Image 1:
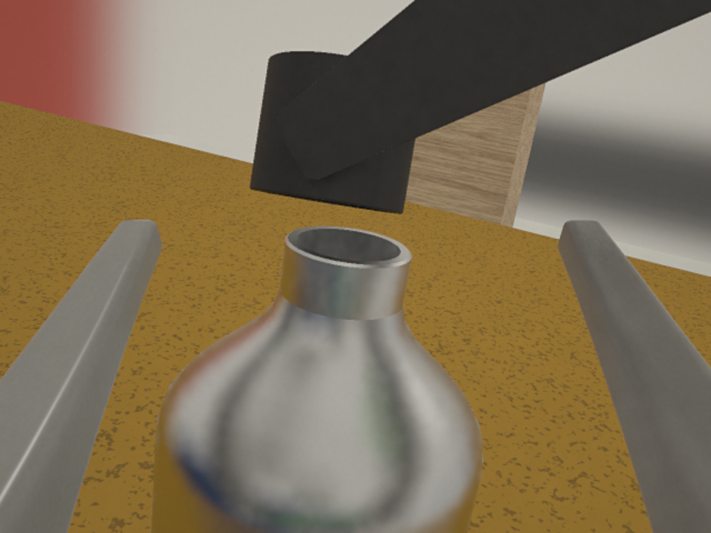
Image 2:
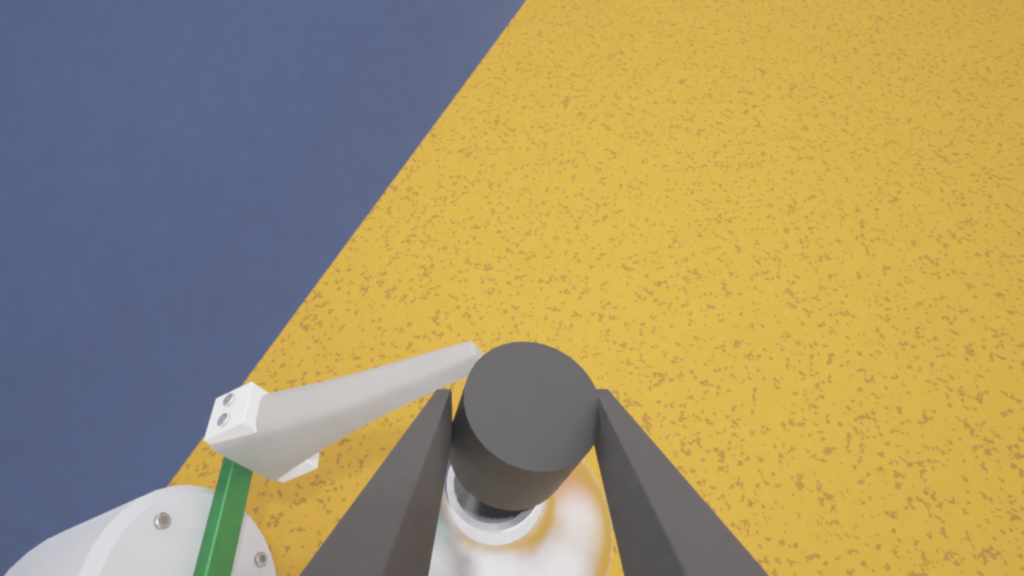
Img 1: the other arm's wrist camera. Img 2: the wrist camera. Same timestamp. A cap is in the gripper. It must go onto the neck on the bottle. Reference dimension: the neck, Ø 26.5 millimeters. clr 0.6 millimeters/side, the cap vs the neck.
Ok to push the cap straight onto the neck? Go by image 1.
No. Tilt the cap's back end 14 degrees nearer to the camera, pivoting on its lower end. Move the cap 5.8 mm to the right and 4.9 mm nearer to the camera. Then slide it straight on.
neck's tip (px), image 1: [349, 243]
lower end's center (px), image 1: [326, 201]
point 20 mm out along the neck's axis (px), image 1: [362, 147]
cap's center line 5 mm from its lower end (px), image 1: [330, 178]
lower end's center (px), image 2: [508, 447]
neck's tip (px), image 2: [494, 481]
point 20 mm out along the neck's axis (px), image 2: [490, 451]
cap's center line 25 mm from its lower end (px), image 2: [532, 404]
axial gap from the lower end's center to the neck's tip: 7.0 mm
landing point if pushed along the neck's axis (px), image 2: [509, 457]
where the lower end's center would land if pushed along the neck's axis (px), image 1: [322, 233]
